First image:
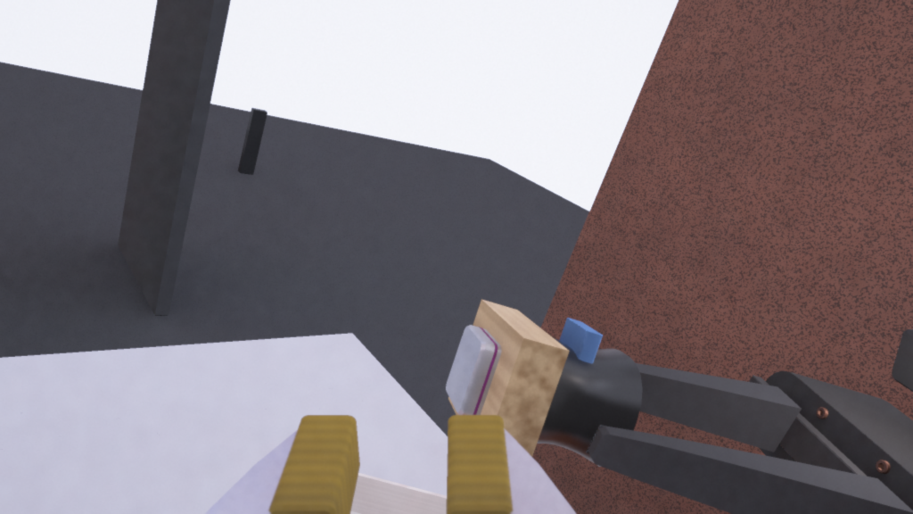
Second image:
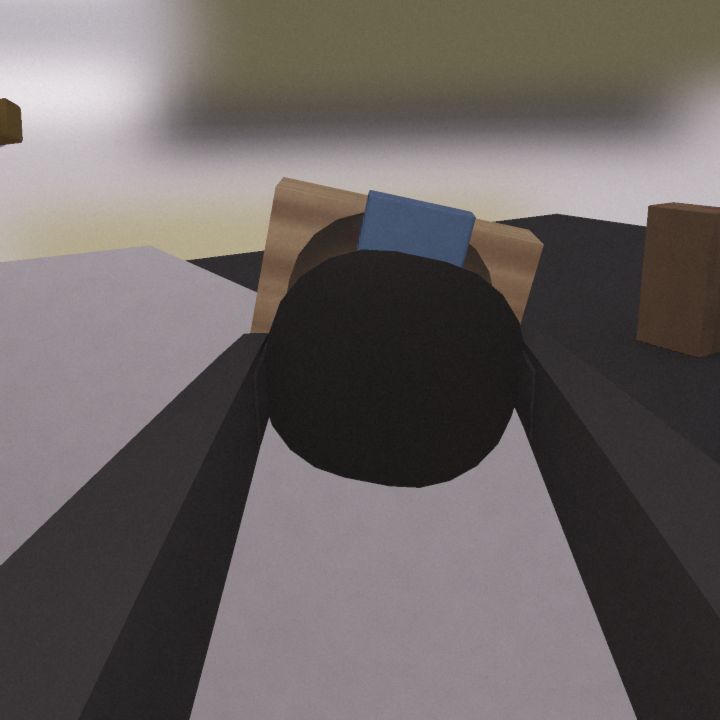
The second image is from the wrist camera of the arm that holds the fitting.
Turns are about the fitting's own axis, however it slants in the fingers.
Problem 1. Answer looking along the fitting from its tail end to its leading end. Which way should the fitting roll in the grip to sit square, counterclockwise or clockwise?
counterclockwise
